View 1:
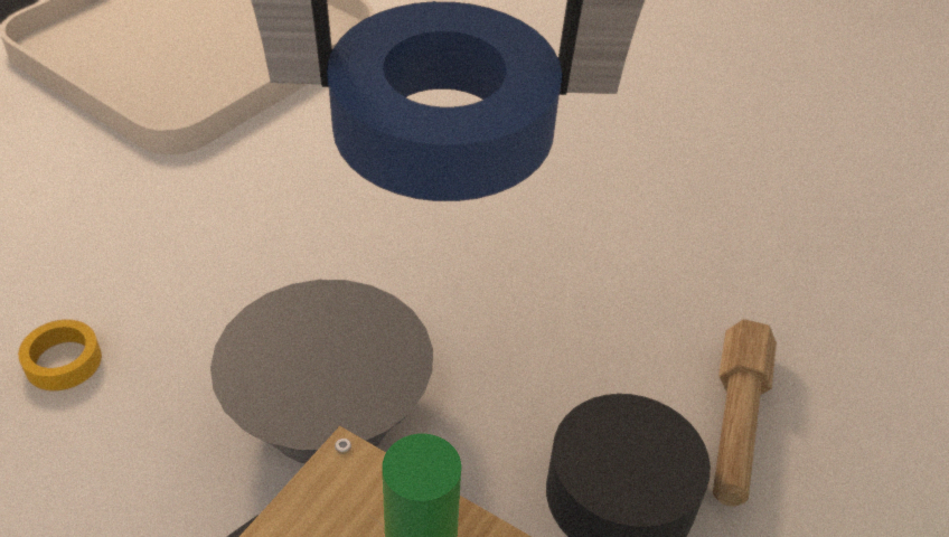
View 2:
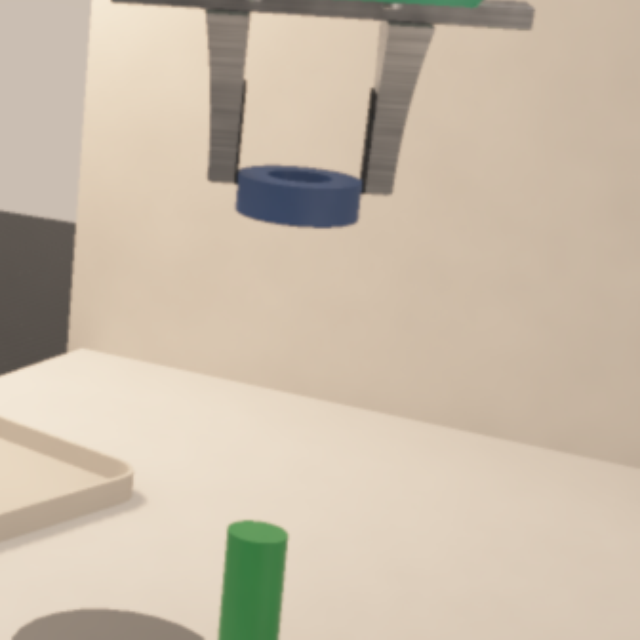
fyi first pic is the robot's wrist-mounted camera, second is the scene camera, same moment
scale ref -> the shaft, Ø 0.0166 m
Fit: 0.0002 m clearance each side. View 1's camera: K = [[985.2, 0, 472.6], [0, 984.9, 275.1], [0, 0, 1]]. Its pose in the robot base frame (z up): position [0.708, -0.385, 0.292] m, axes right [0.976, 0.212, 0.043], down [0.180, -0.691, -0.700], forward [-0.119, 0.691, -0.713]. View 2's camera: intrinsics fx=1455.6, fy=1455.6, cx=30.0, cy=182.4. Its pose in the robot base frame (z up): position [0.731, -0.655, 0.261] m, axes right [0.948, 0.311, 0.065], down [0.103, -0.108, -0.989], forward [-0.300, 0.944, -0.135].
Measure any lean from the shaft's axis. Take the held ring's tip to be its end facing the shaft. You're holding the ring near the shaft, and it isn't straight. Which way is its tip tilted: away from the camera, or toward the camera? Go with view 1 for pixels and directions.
away
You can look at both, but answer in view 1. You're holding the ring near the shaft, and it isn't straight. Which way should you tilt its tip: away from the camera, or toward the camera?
toward
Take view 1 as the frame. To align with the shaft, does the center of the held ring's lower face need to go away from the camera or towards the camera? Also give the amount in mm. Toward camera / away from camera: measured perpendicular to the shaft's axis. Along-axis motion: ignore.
0 mm
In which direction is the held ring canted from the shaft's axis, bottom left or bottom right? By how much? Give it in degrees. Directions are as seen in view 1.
0°
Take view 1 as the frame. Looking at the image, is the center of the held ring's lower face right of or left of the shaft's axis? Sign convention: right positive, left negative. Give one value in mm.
3
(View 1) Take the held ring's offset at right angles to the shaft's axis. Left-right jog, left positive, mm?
3 mm
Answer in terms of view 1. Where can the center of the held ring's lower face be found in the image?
(443, 125)
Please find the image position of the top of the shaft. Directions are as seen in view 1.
(421, 466)
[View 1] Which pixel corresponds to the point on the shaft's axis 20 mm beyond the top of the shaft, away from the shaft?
(422, 408)
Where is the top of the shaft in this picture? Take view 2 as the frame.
(257, 531)
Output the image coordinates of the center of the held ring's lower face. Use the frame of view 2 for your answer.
(296, 214)
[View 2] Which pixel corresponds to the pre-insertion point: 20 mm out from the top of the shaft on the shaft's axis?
(264, 460)
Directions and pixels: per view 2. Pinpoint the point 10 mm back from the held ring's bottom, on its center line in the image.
(299, 177)
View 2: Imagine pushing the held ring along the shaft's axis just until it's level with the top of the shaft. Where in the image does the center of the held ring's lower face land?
(267, 531)
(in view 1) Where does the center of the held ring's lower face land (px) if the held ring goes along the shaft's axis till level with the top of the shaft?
(434, 464)
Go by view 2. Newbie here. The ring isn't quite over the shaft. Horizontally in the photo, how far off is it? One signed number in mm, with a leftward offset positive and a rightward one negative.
-3 mm
